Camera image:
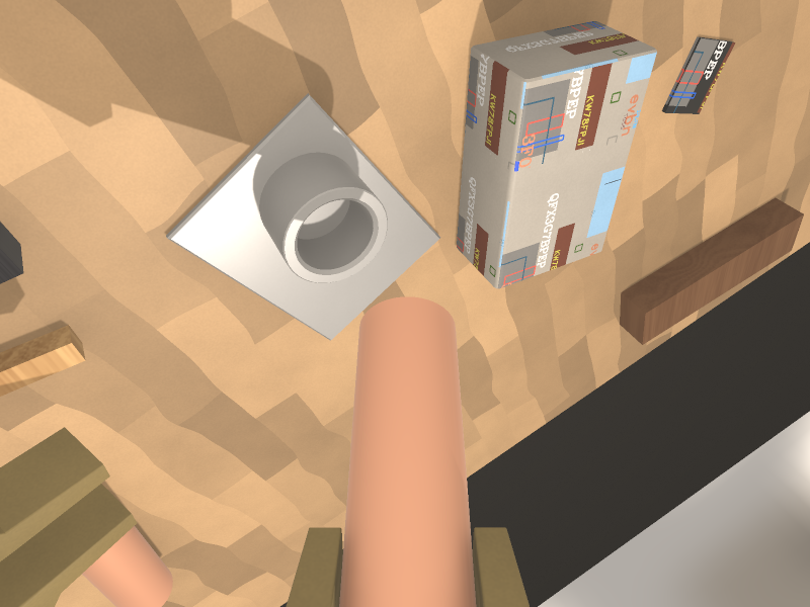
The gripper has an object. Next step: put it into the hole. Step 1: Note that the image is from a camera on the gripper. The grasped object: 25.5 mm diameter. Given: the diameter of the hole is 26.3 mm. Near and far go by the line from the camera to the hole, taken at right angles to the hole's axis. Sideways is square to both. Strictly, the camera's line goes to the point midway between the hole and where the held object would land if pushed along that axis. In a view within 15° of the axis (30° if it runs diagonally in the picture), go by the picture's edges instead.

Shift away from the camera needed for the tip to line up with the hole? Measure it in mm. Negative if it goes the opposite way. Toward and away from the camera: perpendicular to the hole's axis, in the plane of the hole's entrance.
0.9

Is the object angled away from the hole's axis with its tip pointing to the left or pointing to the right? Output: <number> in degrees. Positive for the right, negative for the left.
26

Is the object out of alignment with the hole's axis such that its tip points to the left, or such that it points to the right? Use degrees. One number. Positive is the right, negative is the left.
26

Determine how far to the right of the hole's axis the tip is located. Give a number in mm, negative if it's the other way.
1.4

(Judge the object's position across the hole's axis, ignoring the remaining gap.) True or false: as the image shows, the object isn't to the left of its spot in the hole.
True
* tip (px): [407, 324]
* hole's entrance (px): [337, 238]
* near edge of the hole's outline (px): [318, 211]
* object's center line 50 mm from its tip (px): [407, 500]
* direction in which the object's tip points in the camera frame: [0.00, -0.72, 0.70]
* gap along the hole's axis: 46.0 mm
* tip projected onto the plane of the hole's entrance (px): [340, 233]
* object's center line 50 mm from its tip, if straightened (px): [515, 470]
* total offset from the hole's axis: 1.7 mm
